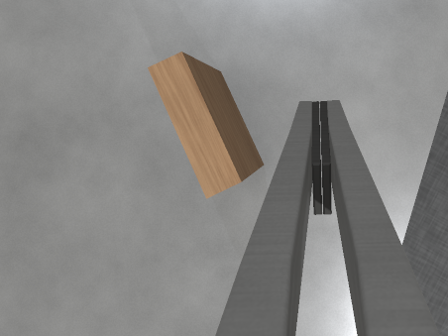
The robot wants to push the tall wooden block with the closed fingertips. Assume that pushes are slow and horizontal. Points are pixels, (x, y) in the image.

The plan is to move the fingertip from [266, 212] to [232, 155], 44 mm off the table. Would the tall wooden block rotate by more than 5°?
No.
